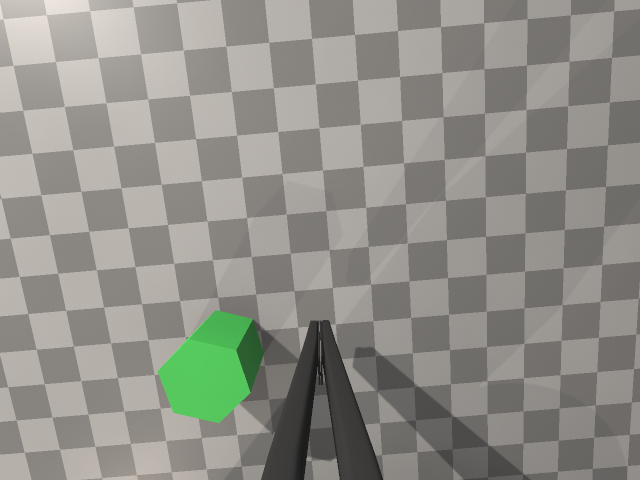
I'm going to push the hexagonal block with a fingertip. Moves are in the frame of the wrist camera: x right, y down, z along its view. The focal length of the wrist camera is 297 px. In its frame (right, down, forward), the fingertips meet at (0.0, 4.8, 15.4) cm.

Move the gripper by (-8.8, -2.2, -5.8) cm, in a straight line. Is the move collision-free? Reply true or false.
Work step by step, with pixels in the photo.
Path of the gripper's tip: (319, 332) to (46, 320)
Height above the table: 1.6 cm to 7.0 cm
Nothing is in the way.
Answer: true
